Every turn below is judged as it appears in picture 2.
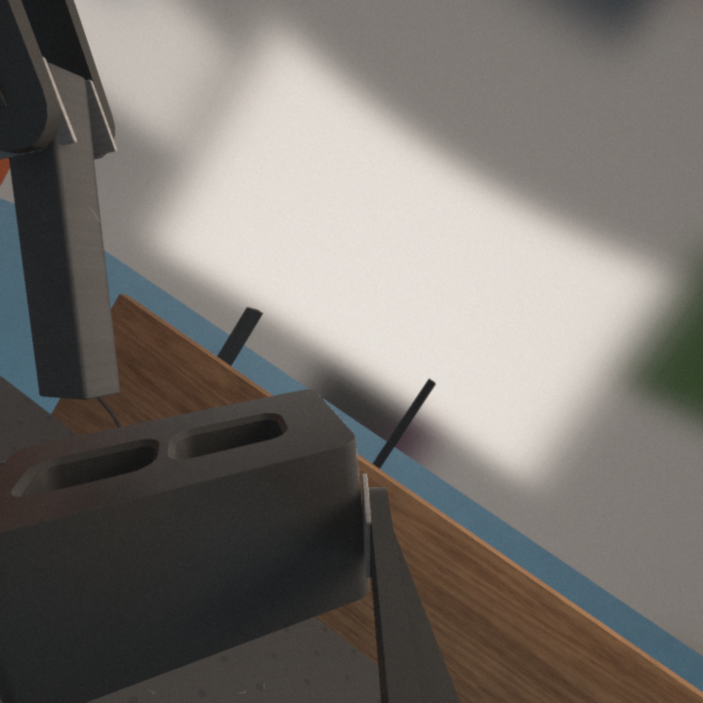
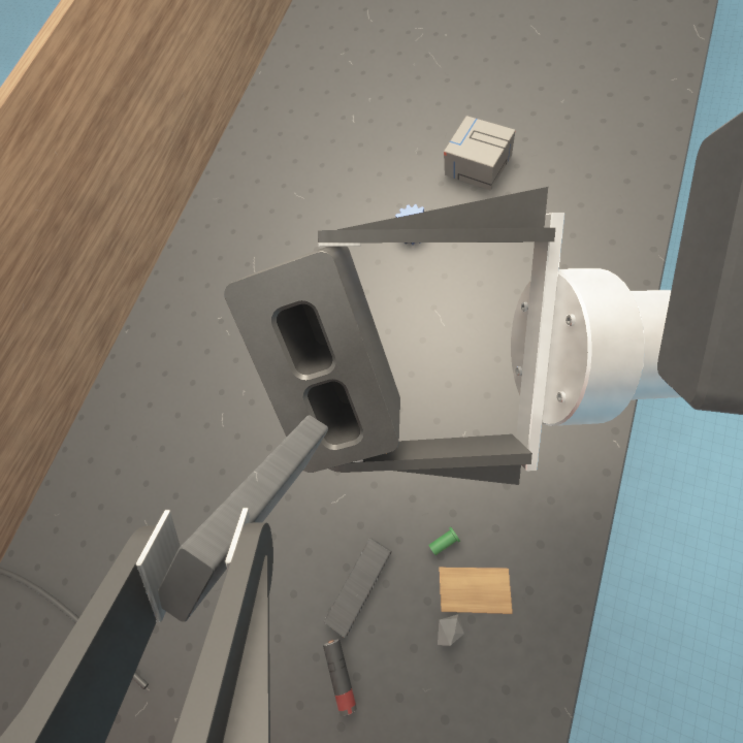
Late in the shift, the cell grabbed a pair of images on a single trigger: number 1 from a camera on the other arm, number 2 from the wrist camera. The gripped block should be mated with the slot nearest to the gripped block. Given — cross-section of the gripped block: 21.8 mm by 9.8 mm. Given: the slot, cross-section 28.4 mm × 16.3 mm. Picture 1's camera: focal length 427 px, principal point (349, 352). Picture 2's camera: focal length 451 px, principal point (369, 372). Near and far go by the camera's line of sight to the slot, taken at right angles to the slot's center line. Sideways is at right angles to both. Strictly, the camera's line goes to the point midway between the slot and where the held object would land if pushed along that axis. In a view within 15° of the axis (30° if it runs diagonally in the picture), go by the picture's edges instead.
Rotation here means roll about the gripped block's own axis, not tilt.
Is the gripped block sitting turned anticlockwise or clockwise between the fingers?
Clockwise
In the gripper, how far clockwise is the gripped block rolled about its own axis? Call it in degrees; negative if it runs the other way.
31
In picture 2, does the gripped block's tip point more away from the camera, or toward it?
Away
